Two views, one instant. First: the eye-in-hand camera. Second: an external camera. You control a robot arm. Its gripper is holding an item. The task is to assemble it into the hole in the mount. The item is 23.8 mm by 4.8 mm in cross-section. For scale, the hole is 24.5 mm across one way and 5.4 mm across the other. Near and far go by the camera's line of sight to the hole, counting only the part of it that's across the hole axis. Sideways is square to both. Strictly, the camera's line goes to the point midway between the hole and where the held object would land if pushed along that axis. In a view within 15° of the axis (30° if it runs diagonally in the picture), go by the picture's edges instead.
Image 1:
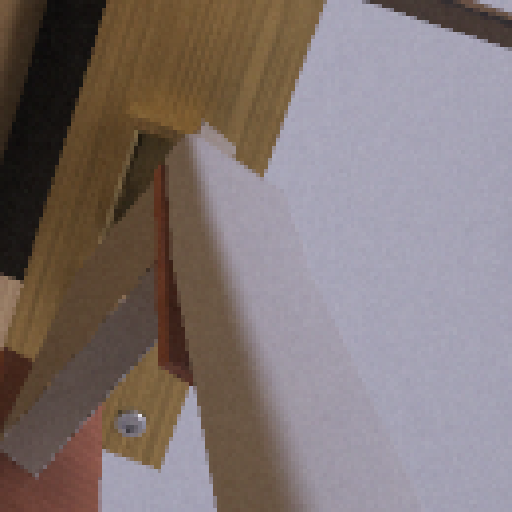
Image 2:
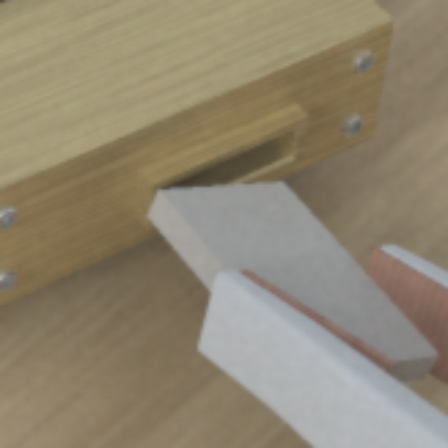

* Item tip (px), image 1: (155, 209)
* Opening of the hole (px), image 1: (131, 232)
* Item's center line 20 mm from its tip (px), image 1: (128, 280)
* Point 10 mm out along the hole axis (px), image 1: (116, 270)
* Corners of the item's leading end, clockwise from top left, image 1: (203, 120), (237, 146), (109, 295), (77, 270)
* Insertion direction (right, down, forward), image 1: [0.17, -0.28, 0.95]
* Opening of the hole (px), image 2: (229, 173)
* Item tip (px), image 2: (215, 197)
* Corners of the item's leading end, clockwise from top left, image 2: (157, 188), (282, 180), (270, 206), (146, 215)
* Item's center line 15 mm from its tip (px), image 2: (270, 261)
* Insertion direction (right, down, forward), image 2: [-0.52, -0.66, 0.55]
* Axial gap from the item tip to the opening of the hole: 4.8 mm
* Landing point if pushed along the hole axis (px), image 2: (196, 178)
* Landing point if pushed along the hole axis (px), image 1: (161, 192)

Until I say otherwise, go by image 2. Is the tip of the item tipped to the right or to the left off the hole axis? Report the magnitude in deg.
Right, 3 deg

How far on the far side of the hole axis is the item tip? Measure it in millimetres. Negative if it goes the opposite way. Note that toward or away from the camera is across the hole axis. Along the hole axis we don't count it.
-5.1

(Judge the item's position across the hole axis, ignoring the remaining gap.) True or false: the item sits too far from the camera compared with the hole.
False

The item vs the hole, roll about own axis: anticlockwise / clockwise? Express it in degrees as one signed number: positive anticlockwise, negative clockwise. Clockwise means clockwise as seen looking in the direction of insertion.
-21

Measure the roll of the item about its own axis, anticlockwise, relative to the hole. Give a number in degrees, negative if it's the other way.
-21

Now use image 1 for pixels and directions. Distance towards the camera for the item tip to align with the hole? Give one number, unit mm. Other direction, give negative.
-6.3

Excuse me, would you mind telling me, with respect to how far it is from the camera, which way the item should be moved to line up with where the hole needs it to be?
Farther from the camera
